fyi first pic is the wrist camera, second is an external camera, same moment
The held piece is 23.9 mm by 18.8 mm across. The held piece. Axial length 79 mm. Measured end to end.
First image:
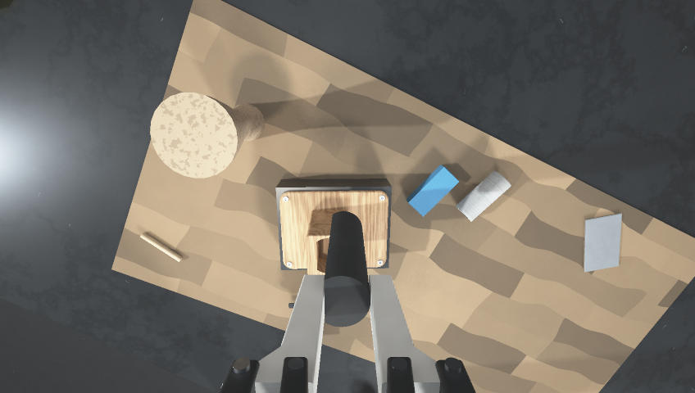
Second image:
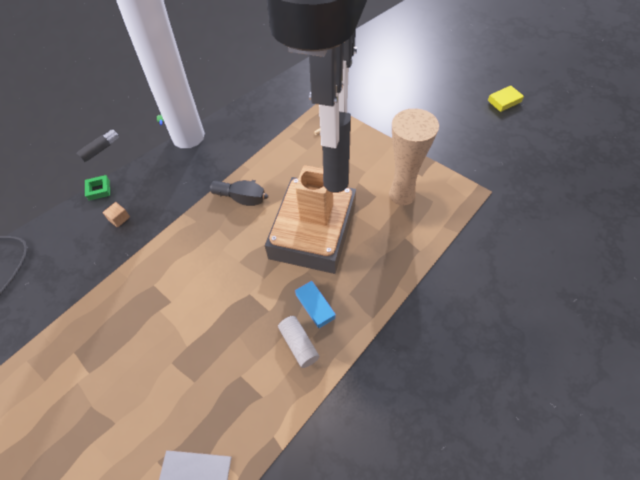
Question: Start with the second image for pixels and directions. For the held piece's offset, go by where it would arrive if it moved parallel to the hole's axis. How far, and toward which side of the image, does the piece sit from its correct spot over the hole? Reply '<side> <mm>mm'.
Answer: right 20.7mm
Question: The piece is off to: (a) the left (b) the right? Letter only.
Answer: b
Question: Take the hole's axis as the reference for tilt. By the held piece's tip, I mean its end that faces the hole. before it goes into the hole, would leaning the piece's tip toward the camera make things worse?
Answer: yes
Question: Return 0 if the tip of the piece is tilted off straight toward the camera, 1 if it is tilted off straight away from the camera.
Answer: 0
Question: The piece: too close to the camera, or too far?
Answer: Too close
